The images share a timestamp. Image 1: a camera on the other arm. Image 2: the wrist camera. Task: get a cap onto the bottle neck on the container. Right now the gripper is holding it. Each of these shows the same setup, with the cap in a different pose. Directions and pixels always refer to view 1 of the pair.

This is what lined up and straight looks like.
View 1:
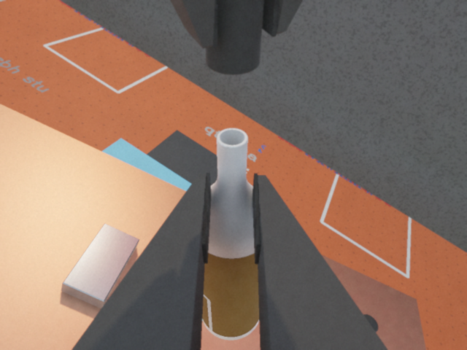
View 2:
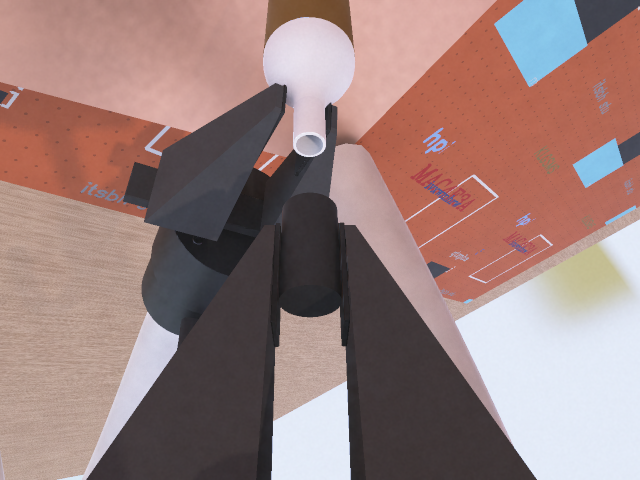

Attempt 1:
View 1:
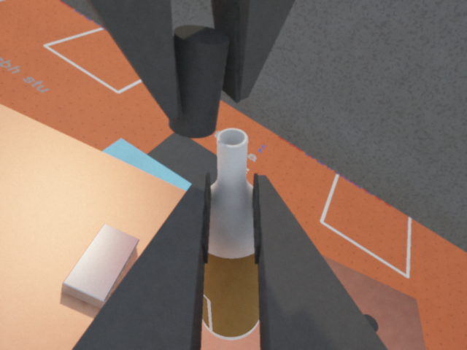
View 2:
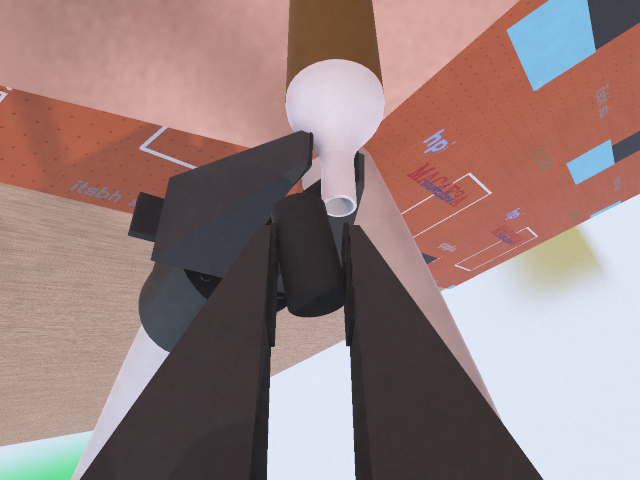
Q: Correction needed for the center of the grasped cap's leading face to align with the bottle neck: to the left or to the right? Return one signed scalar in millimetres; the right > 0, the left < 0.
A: 13

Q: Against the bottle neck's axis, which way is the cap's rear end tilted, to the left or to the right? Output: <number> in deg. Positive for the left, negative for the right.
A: -9
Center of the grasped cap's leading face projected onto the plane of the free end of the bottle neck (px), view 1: (193, 138)
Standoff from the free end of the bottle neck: 5 mm

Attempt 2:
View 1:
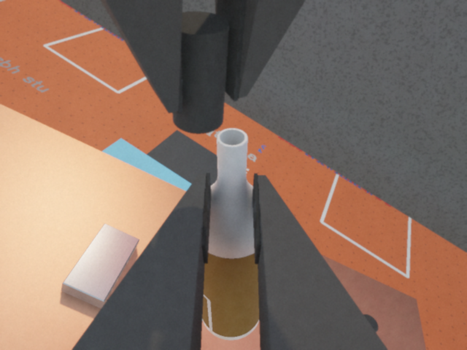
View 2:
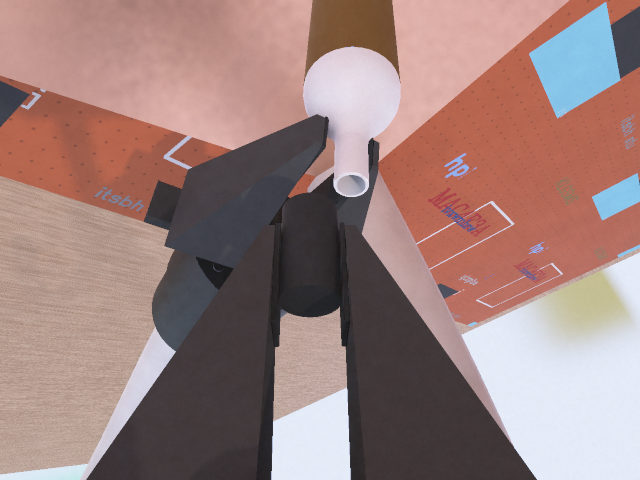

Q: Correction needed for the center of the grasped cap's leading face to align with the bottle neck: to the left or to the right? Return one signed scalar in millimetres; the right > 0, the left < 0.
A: 11

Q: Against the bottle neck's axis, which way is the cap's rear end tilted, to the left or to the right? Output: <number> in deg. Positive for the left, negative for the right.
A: -3
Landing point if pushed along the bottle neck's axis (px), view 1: (200, 146)
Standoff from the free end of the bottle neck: 11 mm

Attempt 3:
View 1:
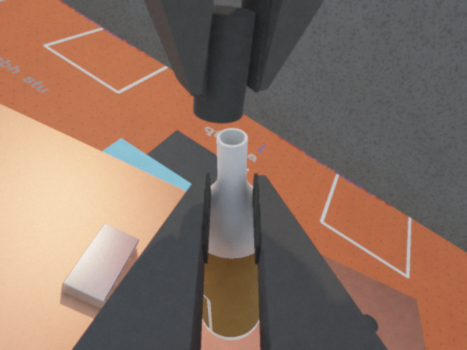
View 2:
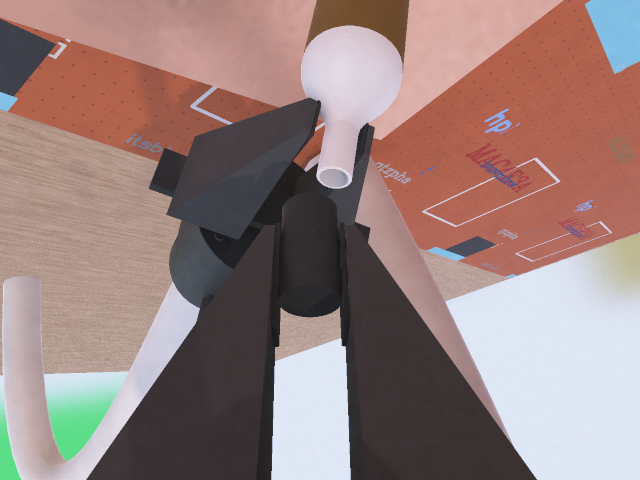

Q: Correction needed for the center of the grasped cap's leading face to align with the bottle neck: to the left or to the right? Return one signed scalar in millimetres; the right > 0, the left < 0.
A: 5

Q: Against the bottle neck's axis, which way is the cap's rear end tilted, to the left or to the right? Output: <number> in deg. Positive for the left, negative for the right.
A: -5
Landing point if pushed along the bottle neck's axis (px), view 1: (218, 142)
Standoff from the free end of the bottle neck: 12 mm

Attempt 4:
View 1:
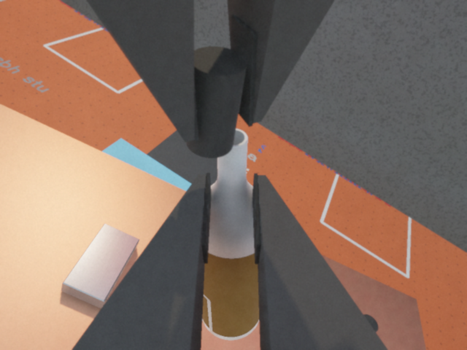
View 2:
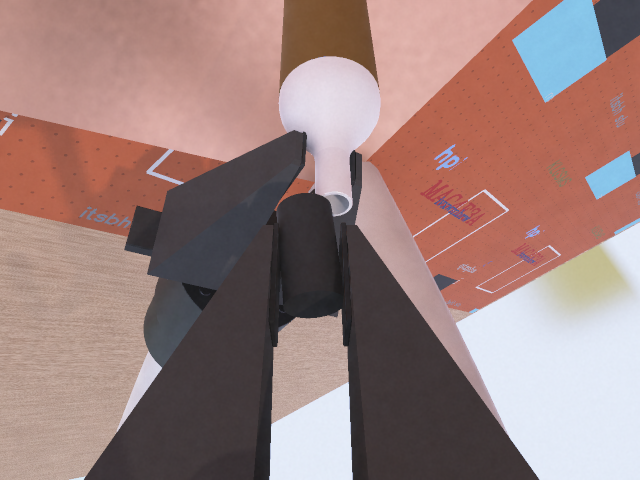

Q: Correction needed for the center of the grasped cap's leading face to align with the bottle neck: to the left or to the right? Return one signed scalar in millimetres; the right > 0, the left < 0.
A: 8

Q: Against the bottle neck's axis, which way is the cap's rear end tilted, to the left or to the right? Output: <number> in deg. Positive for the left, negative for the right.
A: -7
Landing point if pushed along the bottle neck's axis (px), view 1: (209, 145)
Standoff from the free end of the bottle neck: 1 mm
